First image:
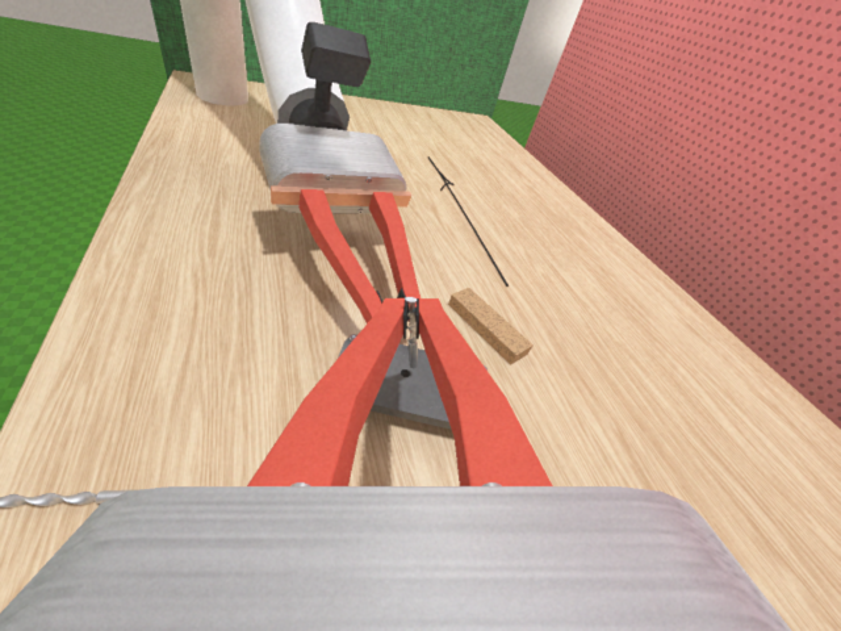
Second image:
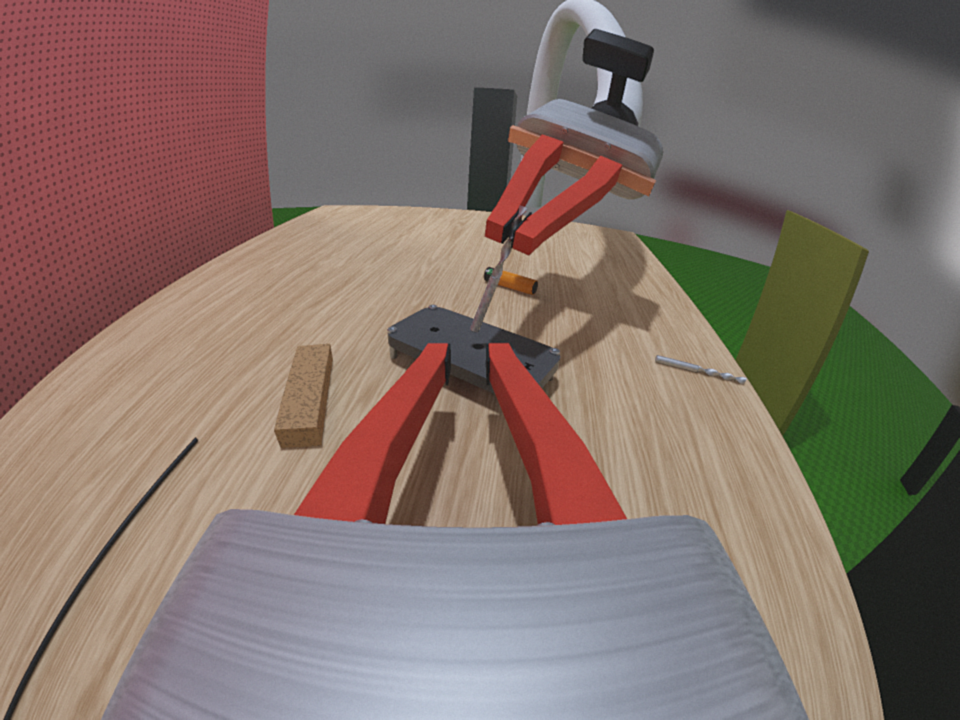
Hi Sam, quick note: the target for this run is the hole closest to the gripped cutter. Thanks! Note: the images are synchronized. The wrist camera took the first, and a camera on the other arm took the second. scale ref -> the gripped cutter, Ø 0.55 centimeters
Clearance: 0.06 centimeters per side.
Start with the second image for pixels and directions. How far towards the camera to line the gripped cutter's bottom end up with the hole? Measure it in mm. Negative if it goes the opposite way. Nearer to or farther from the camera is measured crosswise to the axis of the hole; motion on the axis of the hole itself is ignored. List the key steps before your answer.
The second image: leading end at [474, 330], hole at [478, 346]
The first image: leading end at [413, 364], hole at [405, 373]
Let g be the gap along the axis, d the offset away from the second image's camera, and s the offset to the right in the second image
s ≈ -3.1 mm
In the second image it looks 8.8 mm out along the axis: 0.85 g + 0.52 d = 8.8
In the first image it looks 6.5 mm out along the axis: 0.62 g - 0.64 d - 0.46 s = 6.5
Solving: g = 9.5 mm, d = 1.3 mm
Answer: 1.3
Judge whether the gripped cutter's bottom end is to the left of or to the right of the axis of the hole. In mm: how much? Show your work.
Leading end at [474, 330], hole at [478, 346]
Gap along the axis ≈ 9.6 mm
Pushed straight in, it lands at [473, 345]
Its miss has a component of 5.2 px to the left
Scale that way ≈ 1.7 px/mm
Offset = 5.2 / 1.7 = 3.1 mm
Answer: left, 3.1 mm
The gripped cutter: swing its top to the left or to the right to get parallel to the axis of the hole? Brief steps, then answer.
Leading end at [474, 330]
50 mm back along its center line: [506, 249]
If it were straight, that would be at [479, 247]
The difference has a component of 27.6 px to the right
At about 1.89 px/mm, that's 27.6 / 1.89 = 14.6 mm
Its top leans asin(14.6 / 50) = 17° that way, so its leading end points to the left
Answer: left
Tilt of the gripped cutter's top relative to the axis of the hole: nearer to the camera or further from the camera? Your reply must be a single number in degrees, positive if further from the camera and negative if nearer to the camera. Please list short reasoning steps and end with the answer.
If it were straight, the gripped cutter would be seen about 61° from end-on
It's seen about 71° from end-on
Its top leans 71 - 61 = 10° further from the camera, so its leading end points nearer to the camera
Answer: 10
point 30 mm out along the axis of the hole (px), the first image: [414, 343]
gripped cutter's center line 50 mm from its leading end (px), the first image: [411, 326]
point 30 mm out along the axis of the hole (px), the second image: [481, 299]
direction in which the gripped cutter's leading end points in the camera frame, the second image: [-0.35, 0.85, 0.39]
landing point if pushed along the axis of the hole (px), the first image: [410, 373]
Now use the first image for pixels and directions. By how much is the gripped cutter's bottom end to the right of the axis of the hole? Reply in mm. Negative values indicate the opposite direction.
3.3
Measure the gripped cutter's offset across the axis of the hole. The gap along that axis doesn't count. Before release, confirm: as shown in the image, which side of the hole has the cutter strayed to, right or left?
Right
